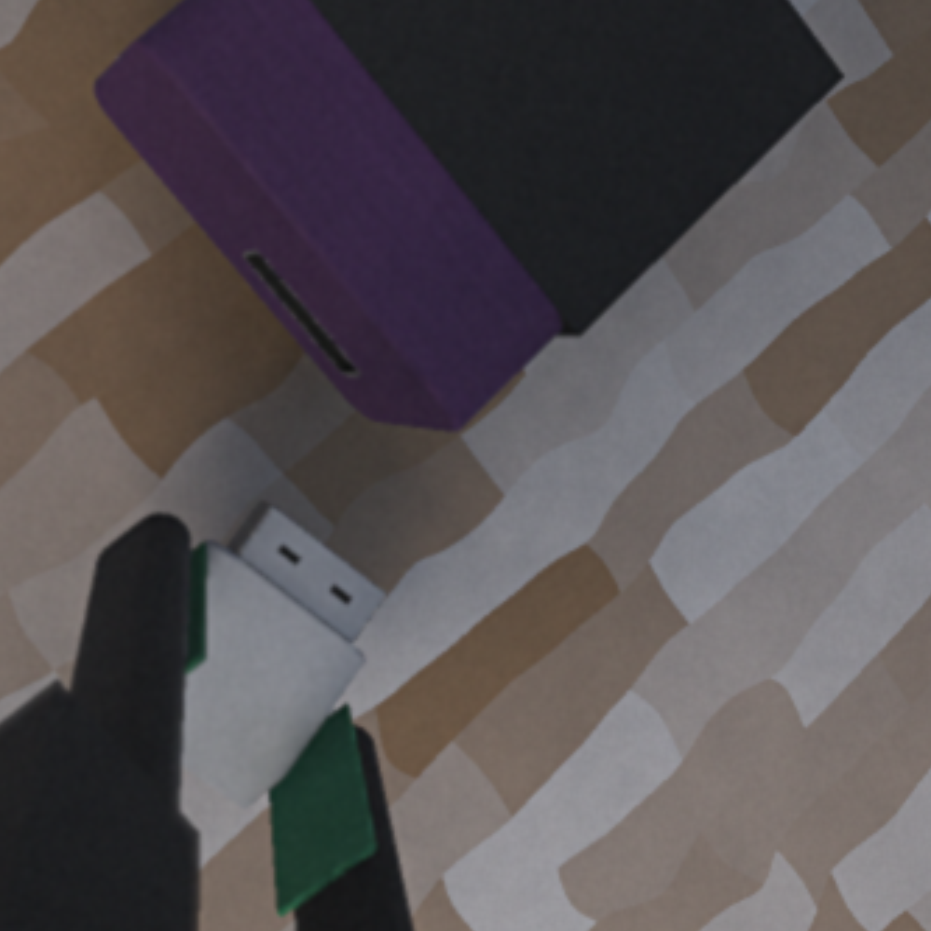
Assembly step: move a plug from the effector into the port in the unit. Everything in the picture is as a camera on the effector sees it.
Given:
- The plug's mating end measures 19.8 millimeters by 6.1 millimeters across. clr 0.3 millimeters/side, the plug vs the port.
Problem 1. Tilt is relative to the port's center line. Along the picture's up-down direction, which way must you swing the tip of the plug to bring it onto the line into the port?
Downward
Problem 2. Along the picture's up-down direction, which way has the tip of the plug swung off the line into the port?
Upward
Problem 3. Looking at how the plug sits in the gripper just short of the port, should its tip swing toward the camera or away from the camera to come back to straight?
Its tip should swing 4° away from the camera.
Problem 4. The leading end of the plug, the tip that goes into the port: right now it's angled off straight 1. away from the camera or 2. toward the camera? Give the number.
2
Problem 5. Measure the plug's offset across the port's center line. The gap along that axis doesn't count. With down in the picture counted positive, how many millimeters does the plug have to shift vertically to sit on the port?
-24 mm
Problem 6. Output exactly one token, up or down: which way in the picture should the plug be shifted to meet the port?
up
